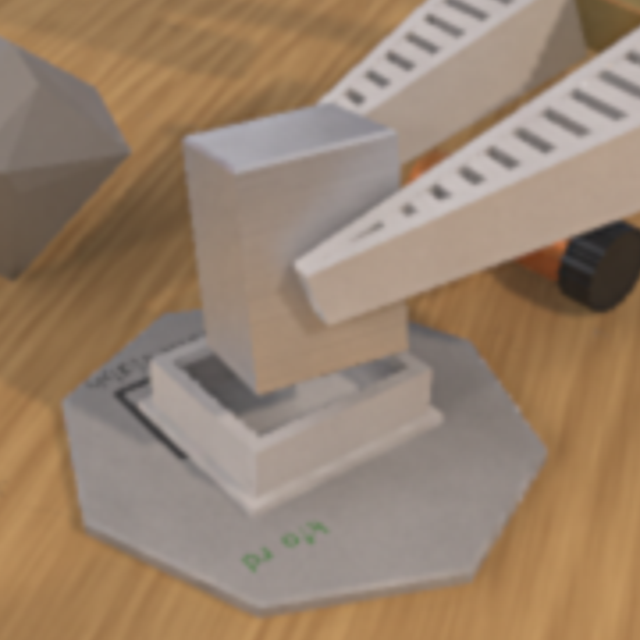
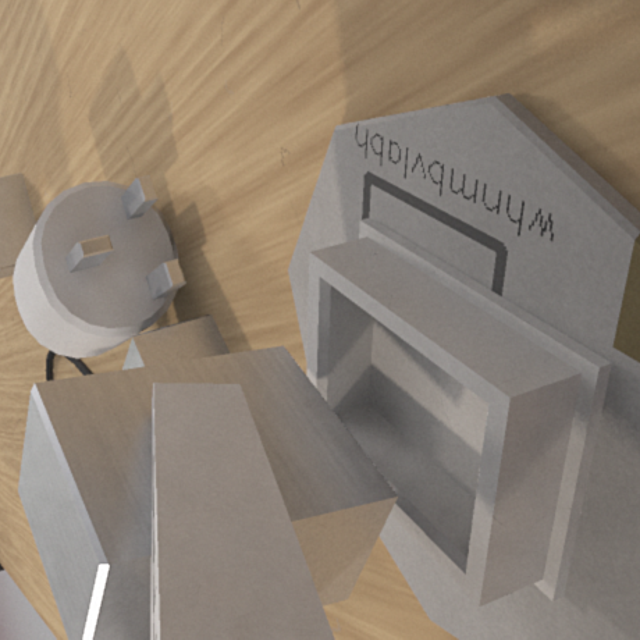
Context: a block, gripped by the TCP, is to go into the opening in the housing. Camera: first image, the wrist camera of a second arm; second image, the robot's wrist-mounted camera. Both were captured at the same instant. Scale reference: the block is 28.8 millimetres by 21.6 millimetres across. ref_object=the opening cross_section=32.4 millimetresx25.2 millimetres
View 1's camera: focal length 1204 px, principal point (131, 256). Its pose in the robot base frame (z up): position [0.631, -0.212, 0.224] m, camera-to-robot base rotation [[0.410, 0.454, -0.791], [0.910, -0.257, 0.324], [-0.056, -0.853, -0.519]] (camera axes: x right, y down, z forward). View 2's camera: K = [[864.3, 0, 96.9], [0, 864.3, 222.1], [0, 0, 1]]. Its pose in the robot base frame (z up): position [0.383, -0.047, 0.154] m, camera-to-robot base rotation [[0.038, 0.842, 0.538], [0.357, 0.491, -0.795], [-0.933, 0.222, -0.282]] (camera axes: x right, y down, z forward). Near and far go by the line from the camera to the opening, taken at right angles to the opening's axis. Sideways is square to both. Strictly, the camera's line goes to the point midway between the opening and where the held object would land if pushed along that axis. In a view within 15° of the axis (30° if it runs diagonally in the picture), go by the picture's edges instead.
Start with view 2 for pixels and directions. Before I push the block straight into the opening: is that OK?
No. Tilt the block's back end 6 degrees down in the image and 7 degrees farther from the camera, pivoting on its leading end. Twist it 11 degrees counterclockwise, as seen from its back end. Shift the block 4 mm up in the image and 8 mm closer to the camera. Then slide it straight in.
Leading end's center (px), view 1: (305, 350)
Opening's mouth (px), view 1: (289, 363)
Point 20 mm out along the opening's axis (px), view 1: (290, 274)
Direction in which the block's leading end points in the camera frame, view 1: [0.13, 0.91, 0.39]
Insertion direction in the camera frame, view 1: [0.06, 0.85, 0.52]
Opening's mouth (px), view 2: (387, 414)
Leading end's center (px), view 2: (318, 466)
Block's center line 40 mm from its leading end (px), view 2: (57, 521)
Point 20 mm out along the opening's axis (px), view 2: (263, 456)
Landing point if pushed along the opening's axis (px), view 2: (371, 447)
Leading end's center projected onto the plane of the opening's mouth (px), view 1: (304, 391)
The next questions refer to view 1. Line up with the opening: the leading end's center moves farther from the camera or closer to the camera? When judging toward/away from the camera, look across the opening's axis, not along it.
Farther
